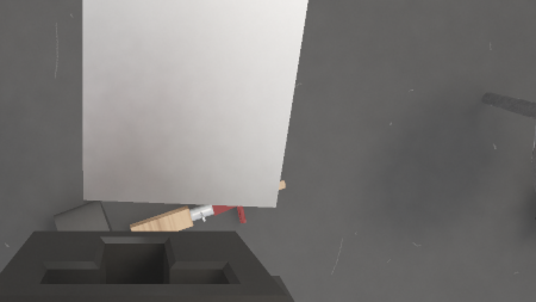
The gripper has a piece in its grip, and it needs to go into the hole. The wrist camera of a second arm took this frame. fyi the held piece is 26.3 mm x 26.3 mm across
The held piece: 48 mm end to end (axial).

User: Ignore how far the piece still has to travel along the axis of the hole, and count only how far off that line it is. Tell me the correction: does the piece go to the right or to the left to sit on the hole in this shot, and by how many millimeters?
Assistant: To the left, 6.1 millimeters
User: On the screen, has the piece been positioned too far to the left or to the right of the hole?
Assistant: It has been positioned too far to the right.
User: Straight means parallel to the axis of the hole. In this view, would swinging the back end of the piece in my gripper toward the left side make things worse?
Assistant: No
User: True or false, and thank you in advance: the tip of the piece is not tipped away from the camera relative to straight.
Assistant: False
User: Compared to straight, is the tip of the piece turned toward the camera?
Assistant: No
